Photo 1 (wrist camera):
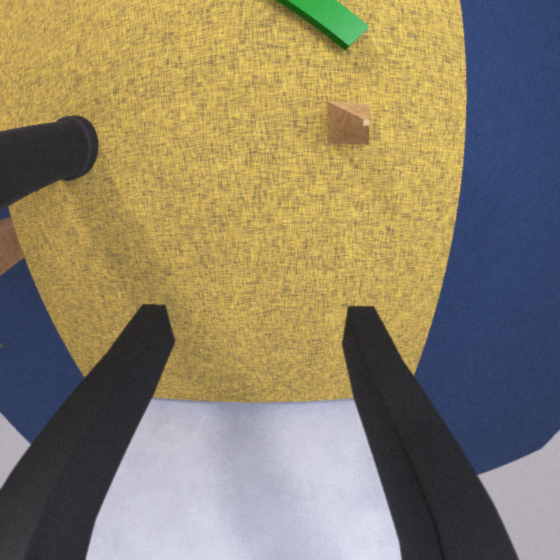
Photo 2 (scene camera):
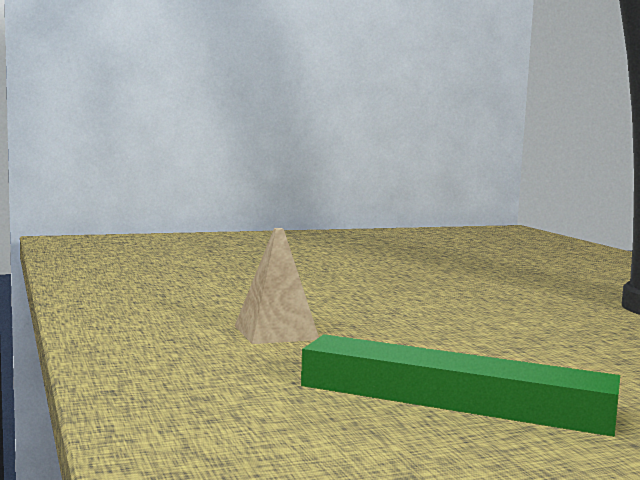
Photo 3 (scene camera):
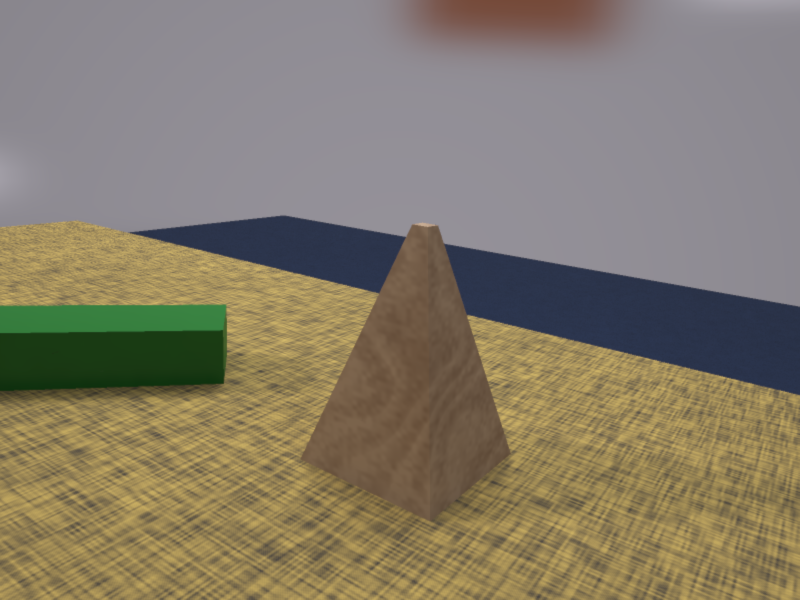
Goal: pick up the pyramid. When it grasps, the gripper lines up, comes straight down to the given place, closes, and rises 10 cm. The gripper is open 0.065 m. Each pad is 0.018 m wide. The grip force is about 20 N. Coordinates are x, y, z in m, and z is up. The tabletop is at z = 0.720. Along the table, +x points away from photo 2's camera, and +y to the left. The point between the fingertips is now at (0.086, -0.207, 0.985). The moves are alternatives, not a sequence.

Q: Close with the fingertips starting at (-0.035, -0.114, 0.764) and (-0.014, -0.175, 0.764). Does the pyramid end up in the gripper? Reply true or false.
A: true

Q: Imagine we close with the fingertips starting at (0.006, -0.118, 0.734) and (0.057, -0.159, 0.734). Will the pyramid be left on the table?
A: Yes

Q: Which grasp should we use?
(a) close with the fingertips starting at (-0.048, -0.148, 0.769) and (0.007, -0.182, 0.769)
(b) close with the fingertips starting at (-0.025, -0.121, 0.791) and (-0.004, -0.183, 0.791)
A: (b)
